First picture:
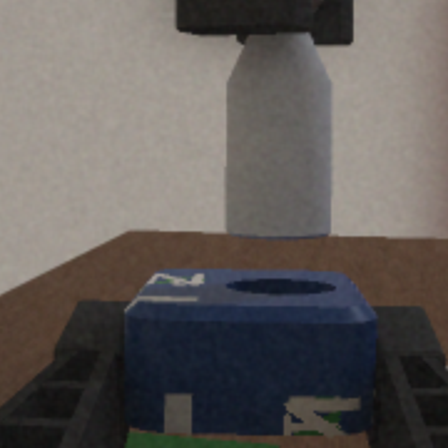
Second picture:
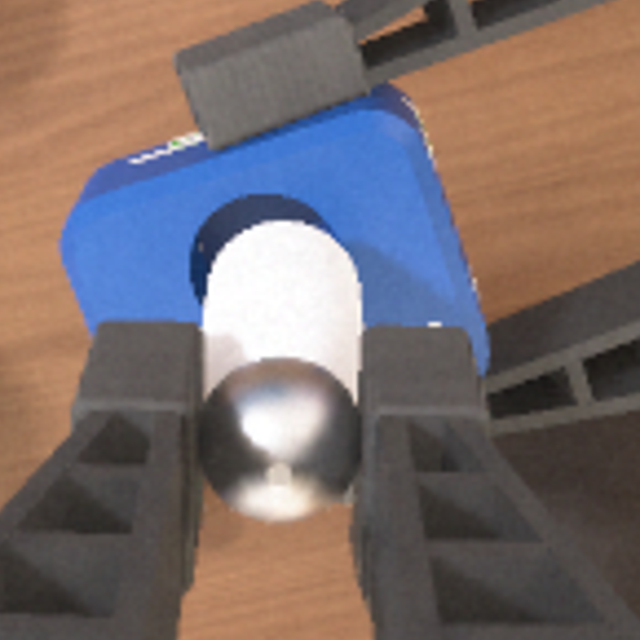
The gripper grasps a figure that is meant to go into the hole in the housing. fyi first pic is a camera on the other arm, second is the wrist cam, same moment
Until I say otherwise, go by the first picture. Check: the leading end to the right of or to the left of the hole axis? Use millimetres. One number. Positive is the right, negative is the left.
-1
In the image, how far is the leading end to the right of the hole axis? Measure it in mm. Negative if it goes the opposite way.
-1
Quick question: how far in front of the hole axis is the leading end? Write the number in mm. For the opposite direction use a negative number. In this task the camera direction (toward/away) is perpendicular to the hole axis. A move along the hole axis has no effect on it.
+2
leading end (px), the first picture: [278, 233]
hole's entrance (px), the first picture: [281, 286]
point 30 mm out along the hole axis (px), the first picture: [284, 70]
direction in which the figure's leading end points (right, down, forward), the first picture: [0.00, 1.00, 0.08]
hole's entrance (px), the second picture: [266, 267]
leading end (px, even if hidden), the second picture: [283, 292]
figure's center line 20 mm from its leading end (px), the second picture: [281, 369]
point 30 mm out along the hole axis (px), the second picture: [250, 380]
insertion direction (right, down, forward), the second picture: [0.07, -0.26, 0.96]
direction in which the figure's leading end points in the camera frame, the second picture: [0.05, -0.26, 0.96]
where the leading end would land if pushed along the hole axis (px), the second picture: [286, 267]
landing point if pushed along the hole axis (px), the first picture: [277, 288]
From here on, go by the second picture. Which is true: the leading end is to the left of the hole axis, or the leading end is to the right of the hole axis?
right
